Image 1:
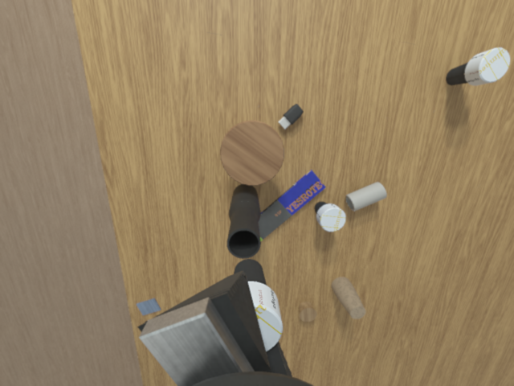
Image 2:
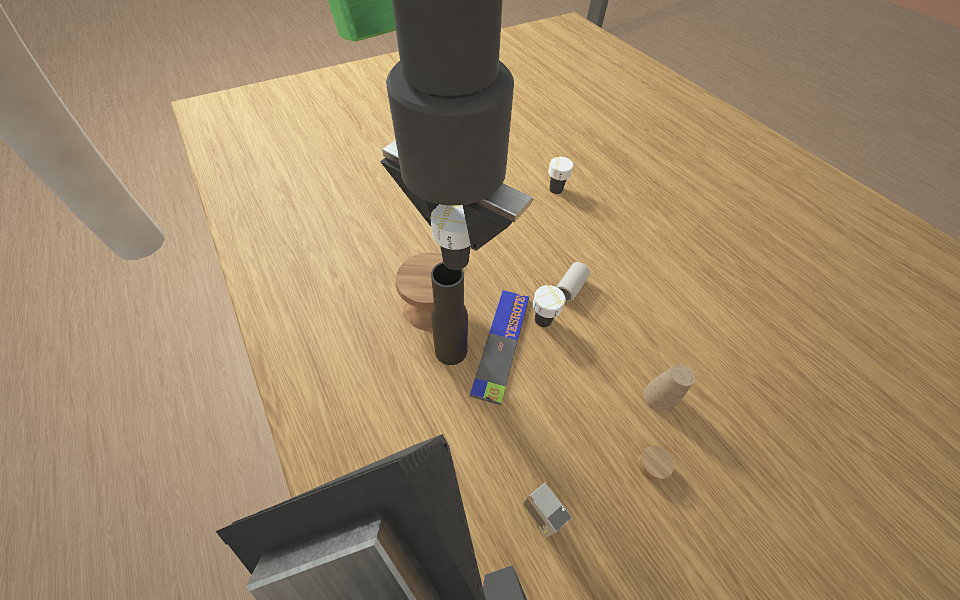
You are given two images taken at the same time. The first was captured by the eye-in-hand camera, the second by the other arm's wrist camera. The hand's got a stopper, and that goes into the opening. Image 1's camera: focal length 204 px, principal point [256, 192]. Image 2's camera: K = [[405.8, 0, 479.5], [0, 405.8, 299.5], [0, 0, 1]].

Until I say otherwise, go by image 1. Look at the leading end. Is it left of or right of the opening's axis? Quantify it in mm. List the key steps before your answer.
Leading end at [248, 271], opening at [243, 243]
Gap along the axis ≈ 23.4 mm
Pushed straight in, it lands at [248, 252]
Its miss has a component of 4.7 px right
Scale that way ≈ 1.24 px/mm
Offset = 4.7 / 1.24 = 3.8 mm
Answer: right, 3.8 mm

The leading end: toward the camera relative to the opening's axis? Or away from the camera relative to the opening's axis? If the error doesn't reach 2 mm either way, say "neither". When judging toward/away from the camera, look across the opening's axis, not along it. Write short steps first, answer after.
Image 1: leading end at [248, 271], opening at [243, 243]
Image 2: leading end at [455, 260], opening at [447, 273]
Let g be the gap along the axis, d the offset away from image 1's camera, and s the offset to the right in image 1
s ≈ 3.8 mm
In image 1 it looks 18.7 mm out along the axis: 0.5 g + 0.87 d - 0.02 s = 18.7
In image 2 it looks 10.3 mm out along the axis: 0.63 g - 0.7 d + 0.34 s = 10.3
Solving: g = 23.4 mm, d = 8.2 mm
Answer: away
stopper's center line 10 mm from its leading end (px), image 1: [248, 281]
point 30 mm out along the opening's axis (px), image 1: [243, 267]
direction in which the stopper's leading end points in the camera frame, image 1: [-0.05, -0.28, 0.96]
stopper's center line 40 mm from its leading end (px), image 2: [455, 222]
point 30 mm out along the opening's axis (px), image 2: [446, 249]
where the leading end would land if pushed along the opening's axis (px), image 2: [456, 278]
